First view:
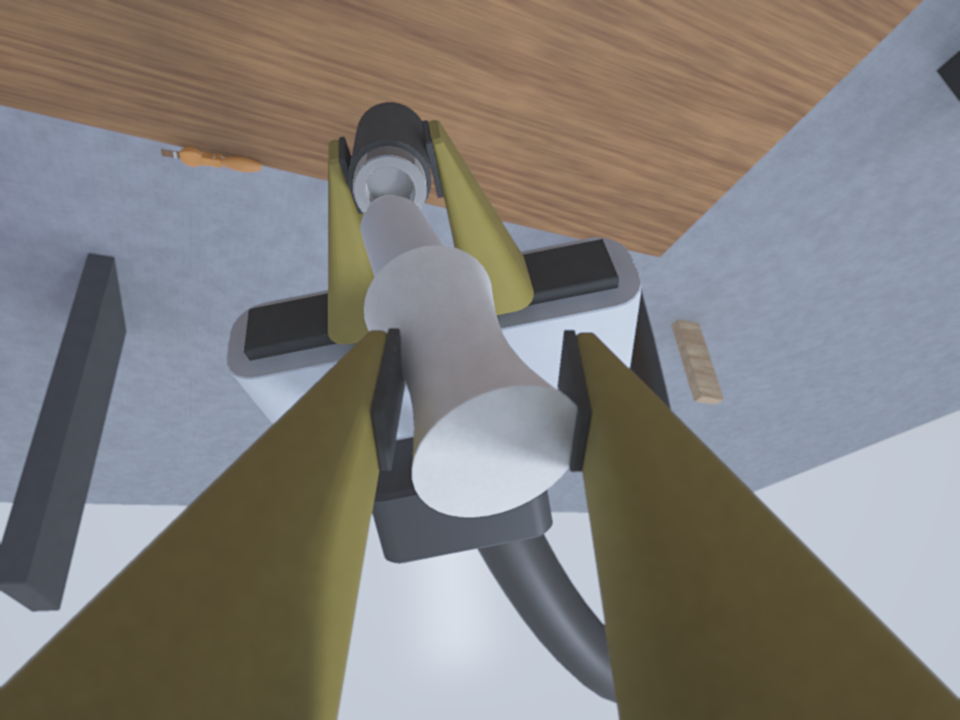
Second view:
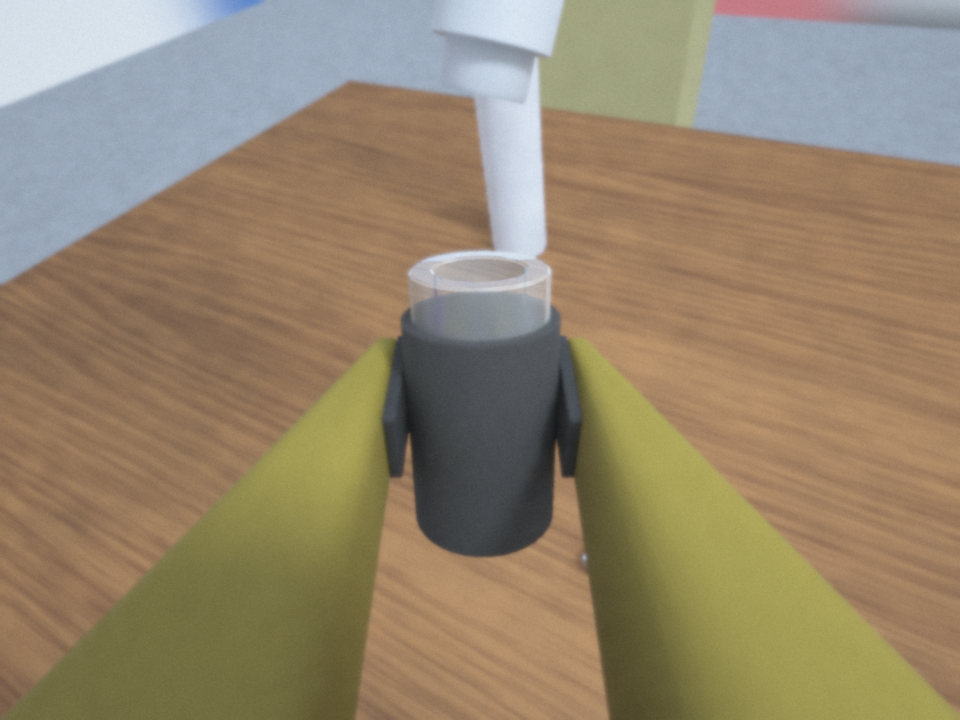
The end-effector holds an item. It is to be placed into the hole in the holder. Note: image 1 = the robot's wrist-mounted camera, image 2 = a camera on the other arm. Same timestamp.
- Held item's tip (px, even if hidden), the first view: (388, 217)
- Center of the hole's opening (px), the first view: (389, 191)
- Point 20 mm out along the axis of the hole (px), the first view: (388, 228)
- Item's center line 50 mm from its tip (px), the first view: (447, 343)
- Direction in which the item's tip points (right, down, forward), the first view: [-0.31, -0.58, 0.75]
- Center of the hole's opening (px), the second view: (479, 267)
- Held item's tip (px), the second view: (482, 95)
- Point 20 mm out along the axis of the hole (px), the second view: (476, 99)
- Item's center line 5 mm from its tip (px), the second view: (490, 49)
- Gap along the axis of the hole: 20.4 mm
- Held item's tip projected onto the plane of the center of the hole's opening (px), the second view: (484, 261)
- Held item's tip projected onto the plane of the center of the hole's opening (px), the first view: (389, 180)
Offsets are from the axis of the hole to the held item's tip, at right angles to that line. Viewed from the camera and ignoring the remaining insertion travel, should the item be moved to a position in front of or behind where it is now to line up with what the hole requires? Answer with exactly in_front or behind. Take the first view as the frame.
behind
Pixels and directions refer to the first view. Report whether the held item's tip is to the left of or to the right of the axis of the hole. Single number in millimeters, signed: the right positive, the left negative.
-0.1
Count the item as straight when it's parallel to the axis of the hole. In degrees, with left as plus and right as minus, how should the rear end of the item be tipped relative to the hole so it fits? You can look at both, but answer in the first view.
+12°
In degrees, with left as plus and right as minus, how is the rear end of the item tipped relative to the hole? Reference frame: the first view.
-12°
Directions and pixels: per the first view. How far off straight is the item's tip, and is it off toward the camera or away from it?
3°, away from the camera
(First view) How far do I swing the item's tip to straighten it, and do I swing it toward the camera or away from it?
3°, toward the camera
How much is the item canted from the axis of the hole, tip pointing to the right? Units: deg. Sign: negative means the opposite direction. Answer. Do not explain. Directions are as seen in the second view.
-12
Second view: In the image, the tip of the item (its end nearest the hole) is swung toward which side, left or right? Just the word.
left
